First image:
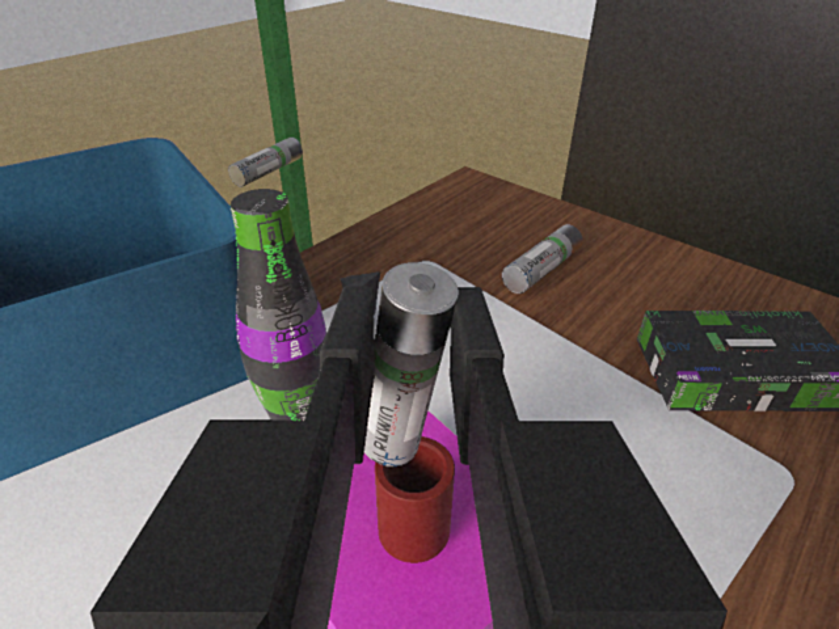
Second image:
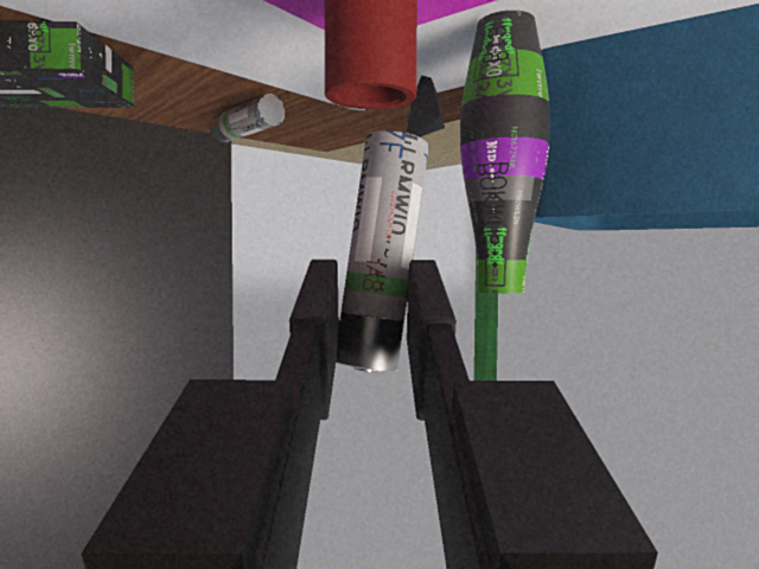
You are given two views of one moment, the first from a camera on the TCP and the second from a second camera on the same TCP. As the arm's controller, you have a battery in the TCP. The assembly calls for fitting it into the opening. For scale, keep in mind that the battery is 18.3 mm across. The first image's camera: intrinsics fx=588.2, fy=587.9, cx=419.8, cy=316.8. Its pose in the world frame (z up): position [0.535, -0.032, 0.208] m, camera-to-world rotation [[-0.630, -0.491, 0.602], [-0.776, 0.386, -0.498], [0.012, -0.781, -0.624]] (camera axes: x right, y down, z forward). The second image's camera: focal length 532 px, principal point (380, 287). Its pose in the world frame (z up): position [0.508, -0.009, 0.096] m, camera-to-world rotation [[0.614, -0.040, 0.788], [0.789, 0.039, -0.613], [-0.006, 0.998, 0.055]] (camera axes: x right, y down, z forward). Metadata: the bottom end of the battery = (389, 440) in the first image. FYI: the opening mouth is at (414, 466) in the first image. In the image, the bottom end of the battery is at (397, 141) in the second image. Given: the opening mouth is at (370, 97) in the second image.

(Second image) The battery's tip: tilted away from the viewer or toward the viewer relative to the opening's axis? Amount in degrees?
Away, 6°
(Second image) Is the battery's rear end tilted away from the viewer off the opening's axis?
No
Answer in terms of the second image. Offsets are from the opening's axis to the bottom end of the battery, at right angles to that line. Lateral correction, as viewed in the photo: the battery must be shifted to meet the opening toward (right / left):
Left
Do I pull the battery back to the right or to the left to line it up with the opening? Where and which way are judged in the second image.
left
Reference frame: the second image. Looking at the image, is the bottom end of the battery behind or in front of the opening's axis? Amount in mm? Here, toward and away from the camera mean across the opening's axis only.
Behind, 0.4 mm
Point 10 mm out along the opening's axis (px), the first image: (414, 446)
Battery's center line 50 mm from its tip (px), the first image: (412, 330)
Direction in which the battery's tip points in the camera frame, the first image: [-0.15, 0.71, 0.69]
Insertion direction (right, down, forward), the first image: [-0.01, 0.78, 0.62]
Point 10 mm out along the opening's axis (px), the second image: (370, 132)
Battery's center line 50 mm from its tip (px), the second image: (373, 313)
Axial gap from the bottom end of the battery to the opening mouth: 12.4 mm
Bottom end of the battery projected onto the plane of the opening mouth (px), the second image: (397, 97)
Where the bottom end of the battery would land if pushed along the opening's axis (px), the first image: (390, 465)
